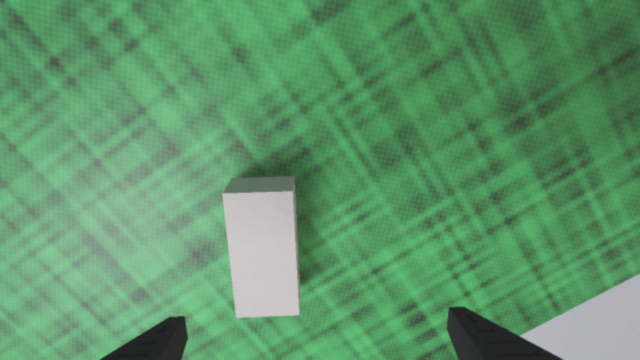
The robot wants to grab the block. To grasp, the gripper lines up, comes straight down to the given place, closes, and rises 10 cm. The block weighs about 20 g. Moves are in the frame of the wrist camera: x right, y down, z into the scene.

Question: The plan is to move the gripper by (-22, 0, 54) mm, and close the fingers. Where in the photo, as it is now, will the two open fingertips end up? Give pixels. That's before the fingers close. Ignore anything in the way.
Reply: (175, 278) and (351, 272)

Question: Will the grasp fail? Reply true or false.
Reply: false
